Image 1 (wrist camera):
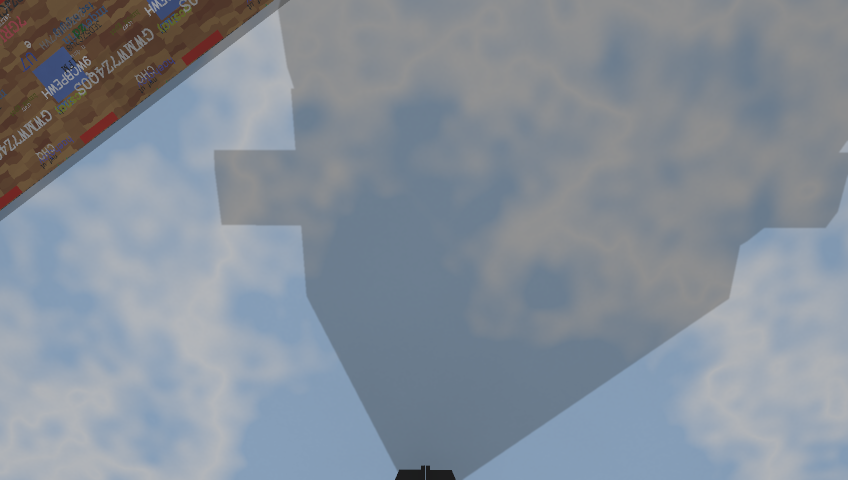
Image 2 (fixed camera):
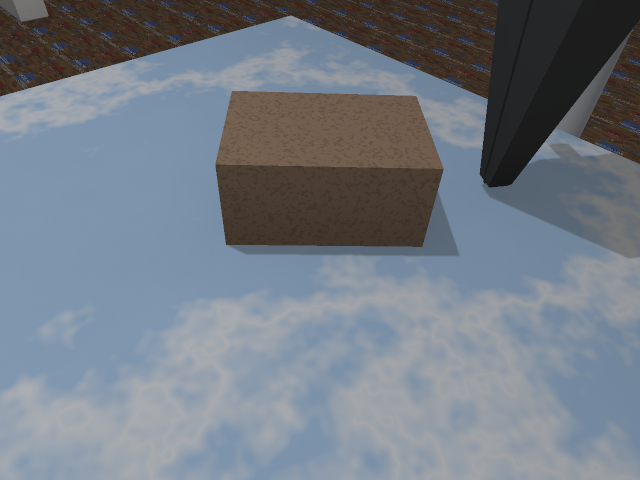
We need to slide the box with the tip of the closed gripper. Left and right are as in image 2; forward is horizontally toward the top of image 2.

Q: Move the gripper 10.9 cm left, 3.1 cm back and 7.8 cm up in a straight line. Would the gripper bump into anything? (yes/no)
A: yes
